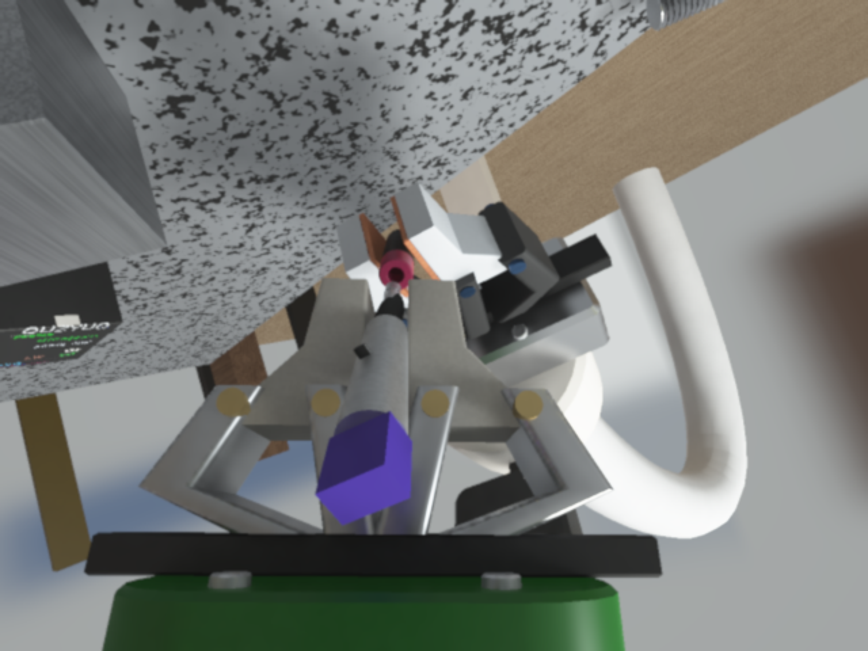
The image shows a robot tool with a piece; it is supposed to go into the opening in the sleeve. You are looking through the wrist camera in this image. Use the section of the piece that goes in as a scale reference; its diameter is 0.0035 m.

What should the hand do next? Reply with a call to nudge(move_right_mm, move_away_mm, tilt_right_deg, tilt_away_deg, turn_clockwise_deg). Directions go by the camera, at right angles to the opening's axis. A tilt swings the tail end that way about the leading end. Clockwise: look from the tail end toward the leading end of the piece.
nudge(0.1, 0.0, 0, 0, 0)
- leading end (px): (392, 288)
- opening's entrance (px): (395, 275)
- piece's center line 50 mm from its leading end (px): (370, 444)
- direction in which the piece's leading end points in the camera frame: [-0.02, -0.46, 0.89]
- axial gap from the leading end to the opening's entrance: 7.9 mm
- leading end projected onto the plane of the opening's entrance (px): (395, 275)
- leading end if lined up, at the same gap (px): (393, 288)
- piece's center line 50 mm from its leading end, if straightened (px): (367, 444)
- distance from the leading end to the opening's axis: 0.1 mm
